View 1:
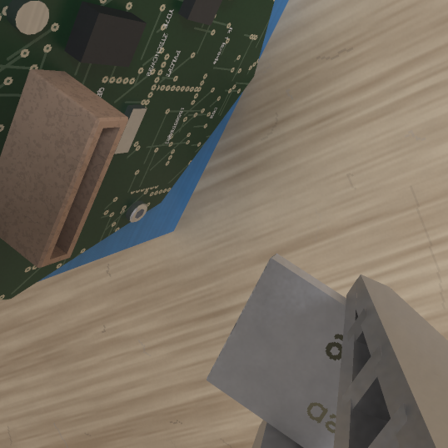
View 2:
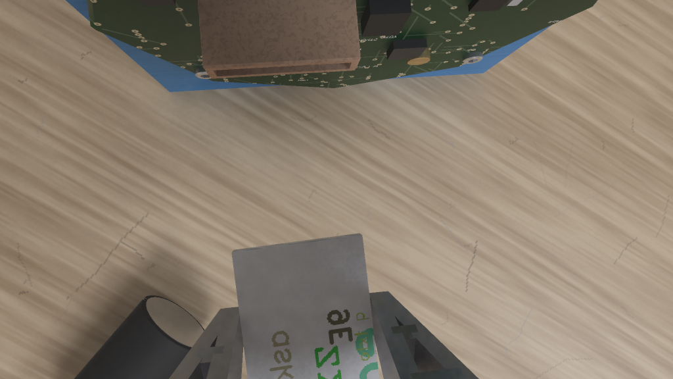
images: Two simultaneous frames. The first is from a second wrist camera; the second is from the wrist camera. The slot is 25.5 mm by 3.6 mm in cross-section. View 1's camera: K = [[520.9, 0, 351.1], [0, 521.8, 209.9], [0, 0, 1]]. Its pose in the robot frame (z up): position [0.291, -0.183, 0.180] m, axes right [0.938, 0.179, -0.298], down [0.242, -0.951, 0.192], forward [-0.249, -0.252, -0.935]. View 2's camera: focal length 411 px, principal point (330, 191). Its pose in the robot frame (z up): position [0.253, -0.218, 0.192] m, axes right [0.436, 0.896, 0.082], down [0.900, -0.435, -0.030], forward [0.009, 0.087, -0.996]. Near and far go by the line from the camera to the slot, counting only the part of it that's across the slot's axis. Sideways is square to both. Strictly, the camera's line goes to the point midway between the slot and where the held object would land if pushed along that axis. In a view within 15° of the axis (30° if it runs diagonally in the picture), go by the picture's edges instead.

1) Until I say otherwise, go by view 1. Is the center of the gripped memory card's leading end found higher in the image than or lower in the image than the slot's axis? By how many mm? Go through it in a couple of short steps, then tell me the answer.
Leading end at (239, 318), slot at (83, 195)
Gap along the axis ≈ 32.5 mm
Pushed straight in, it lands at (80, 196)
Its miss has a component of 2.9 px toward the bottom of the picture
Scale that way ≈ 6.58 px/mm
Offset = 2.9 / 6.58 = 0.4 mm
=> 0.4 mm lower
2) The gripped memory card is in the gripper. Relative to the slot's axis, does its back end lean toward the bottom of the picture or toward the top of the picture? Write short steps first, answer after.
Leading end at (239, 318)
10 mm back along its center line: (294, 355)
If it were straight, that would be at (292, 359)
The difference has a component of 4.2 px toward the top of the picture
At about 7.06 px/mm, that's 4.2 / 7.06 = 0.6 mm
Its back end leans asin(0.6 / 10) = 3° that way, so its leading end points toward the bottom of the picture
=> Up
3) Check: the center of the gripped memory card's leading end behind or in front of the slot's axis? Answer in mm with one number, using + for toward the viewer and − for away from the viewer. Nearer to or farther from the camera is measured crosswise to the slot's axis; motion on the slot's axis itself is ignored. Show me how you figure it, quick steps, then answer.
View 1: leading end at (239, 318), slot at (83, 195)
View 2: leading end at (297, 241), slot at (283, 69)
Let g be the gap along the axis, d the offset away from view 1's camera, and s the offset downward in view 1
s ≈ 0.4 mm
In view 1 it looks 27.6 mm out along the axis: 0.86 g + 0.51 d = 27.6
In view 2 it looks -0.1 mm across the axis (right is positive): -0.58 d - 0.82 s = -0.1
Solving: g = 32.3 mm, d = -0.4 mm
=> 0.4
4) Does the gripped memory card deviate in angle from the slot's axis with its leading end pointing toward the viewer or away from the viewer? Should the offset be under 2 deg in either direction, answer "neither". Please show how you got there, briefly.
Leading end at (239, 318)
10 mm back along its center line: (294, 355)
If it were straight, that would be at (292, 359)
The difference has a component of 0.1 px away from the viewer
At about 0.47 px/mm, that's 0.1 / 0.47 = 0.2 mm
Its back end leans asin(0.2 / 10) = 1° that way, so its leading end points toward the viewer
=> neither
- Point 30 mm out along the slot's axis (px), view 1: (229, 306)
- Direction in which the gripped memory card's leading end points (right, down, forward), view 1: [-0.84, -0.53, 0.11]
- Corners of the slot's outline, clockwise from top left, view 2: (213, 70), (351, 62), (349, 68), (216, 76)
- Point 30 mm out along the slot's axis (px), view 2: (296, 228)
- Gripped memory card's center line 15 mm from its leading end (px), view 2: (307, 321)
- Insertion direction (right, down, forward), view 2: [-0.08, -1.00, 0.02]
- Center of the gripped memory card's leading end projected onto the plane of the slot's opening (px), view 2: (283, 68)
